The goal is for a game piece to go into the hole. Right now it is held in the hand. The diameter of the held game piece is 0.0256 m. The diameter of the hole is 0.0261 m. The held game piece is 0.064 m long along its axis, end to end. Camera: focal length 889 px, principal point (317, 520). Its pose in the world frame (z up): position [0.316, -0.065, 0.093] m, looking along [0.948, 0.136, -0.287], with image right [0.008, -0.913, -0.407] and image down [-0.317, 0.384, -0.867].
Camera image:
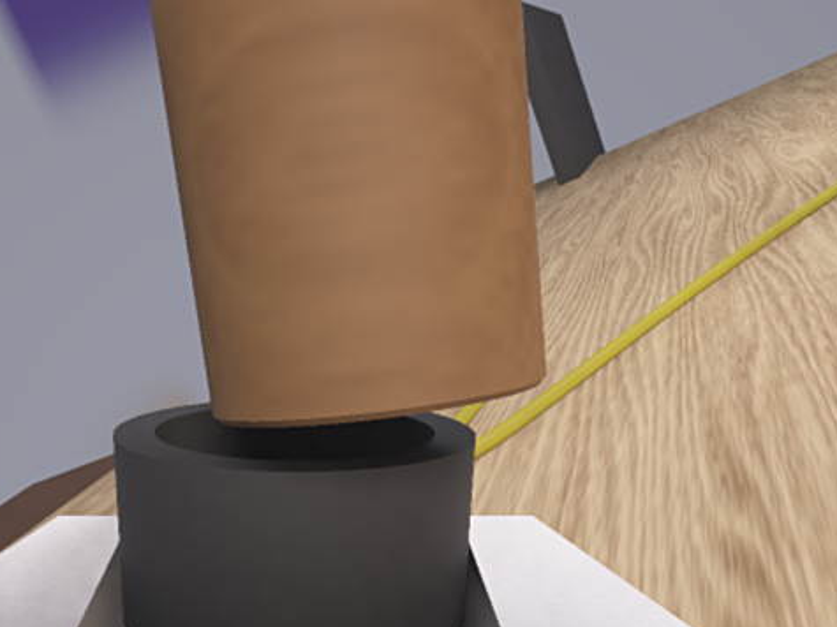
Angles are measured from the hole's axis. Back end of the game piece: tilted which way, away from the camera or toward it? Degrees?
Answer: Away from the camera, 3.9°

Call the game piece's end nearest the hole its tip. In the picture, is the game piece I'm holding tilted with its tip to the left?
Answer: No

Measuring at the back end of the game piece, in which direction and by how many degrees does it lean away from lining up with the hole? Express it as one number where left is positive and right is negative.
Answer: +8.0°

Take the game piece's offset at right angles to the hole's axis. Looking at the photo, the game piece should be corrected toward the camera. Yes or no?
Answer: No

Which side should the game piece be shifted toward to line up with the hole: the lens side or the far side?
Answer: the far side

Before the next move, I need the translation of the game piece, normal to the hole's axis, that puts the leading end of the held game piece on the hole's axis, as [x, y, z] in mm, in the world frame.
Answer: [13.4, 6.3, 2.6]

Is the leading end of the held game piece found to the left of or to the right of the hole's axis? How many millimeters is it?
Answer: 7 mm right

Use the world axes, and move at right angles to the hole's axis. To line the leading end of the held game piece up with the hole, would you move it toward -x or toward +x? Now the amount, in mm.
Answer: 13 mm +x

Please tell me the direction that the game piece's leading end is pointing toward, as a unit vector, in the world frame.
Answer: [-0.09, 0.29, -0.95]

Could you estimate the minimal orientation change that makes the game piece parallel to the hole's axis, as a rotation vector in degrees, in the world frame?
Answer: [8, -4, -2]
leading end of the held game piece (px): (377, 399)
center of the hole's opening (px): (295, 428)
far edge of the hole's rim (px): (300, 404)
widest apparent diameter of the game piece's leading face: 321 px
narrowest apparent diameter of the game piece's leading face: 33 px
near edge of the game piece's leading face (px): (384, 418)
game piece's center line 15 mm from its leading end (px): (355, 197)
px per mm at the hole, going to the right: 10.6
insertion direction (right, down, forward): [-0.01, 0.96, 0.30]
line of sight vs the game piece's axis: 84.1°
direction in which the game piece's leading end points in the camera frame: [0.13, 0.97, 0.23]
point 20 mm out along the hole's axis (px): (296, 202)
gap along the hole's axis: 5 mm
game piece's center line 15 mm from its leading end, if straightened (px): (383, 194)
